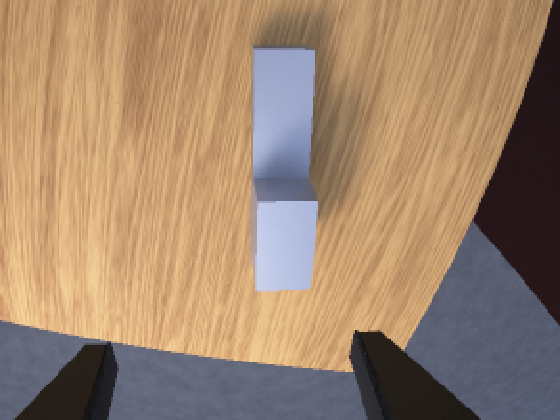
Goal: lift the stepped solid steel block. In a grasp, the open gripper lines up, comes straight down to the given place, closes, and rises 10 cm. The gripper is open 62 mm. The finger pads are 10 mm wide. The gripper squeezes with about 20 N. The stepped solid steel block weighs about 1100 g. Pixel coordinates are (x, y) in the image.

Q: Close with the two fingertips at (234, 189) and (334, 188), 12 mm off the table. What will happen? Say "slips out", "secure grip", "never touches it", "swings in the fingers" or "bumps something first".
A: secure grip
